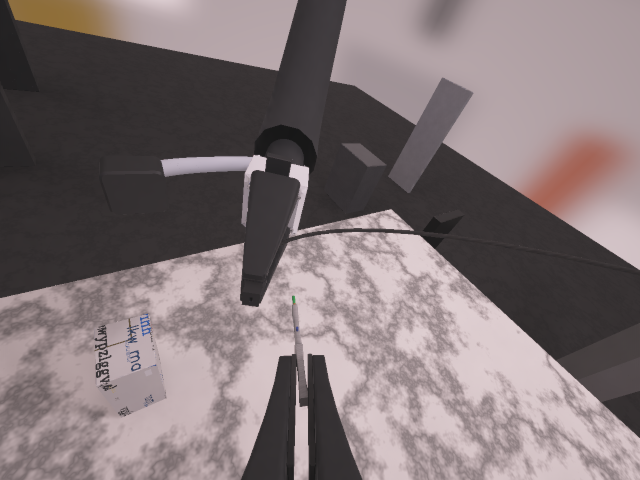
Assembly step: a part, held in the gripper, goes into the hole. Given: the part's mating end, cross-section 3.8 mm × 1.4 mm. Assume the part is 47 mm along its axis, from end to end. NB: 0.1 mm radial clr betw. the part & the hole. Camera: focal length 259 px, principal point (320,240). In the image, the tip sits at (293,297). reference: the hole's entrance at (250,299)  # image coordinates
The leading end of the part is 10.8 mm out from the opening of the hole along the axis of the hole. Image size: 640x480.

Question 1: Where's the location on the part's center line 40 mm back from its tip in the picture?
(302,382)

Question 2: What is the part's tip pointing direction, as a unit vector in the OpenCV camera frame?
[-0.16, -0.62, 0.77]

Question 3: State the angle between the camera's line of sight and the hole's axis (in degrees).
55°

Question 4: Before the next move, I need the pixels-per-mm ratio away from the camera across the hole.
1.1

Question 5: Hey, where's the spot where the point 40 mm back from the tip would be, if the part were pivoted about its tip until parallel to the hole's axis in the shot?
(285,385)

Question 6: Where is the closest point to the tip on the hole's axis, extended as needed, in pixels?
(246,316)

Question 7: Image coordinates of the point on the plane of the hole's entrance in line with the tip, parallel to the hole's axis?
(295,281)

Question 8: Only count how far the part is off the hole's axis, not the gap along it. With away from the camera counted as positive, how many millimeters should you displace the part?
21.3 mm

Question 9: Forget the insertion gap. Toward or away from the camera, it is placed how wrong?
Too much toward the camera

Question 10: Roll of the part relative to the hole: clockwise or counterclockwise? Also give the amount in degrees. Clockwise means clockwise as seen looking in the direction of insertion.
Can't tell exactly from this view: probably between 21° clockwise and 36° counterclockwise. A closer look or another angle would help.

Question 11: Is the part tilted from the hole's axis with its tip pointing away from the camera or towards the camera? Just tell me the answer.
Away

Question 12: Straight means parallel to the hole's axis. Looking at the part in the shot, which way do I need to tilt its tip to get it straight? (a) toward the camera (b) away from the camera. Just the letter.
a

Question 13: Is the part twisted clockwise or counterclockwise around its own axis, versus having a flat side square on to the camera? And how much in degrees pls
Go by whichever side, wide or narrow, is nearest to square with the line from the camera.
Hard to tell from this view: probably between 21° clockwise and 36° counterclockwise. I'd look again from closer, or from another side.

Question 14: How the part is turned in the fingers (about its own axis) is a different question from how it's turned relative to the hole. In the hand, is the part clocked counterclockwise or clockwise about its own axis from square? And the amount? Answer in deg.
Can't tell exactly from this view: probably between 40° clockwise and 17° counterclockwise. I'd look again from closer, or from another side.

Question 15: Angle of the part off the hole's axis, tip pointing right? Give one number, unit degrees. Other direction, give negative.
-9
